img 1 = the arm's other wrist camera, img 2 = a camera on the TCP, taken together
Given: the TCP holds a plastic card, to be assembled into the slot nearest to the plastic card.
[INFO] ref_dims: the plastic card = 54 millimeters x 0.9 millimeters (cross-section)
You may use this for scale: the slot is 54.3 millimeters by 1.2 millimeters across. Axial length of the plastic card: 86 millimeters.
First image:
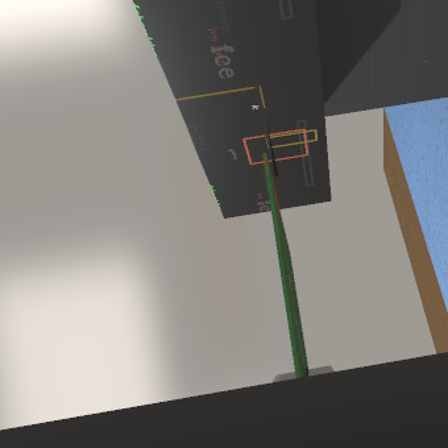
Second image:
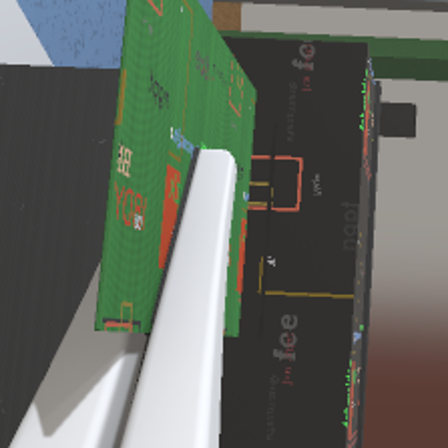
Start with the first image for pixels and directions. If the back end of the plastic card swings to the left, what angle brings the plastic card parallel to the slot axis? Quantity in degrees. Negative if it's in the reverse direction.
0
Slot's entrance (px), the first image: (265, 124)
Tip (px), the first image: (278, 210)
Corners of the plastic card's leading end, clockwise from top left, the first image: (263, 156), (267, 155), (289, 250), (286, 251)
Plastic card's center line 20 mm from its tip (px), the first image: (288, 274)
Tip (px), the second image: (245, 211)
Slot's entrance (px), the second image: (267, 228)
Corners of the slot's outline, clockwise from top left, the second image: (272, 126), (276, 126), (262, 333), (257, 333)
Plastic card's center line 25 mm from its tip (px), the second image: (221, 192)
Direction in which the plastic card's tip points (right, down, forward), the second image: [-0.01, 0.16, 0.99]
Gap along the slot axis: 29.3 mm
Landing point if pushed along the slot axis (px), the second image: (267, 228)
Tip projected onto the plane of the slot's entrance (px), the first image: (265, 124)
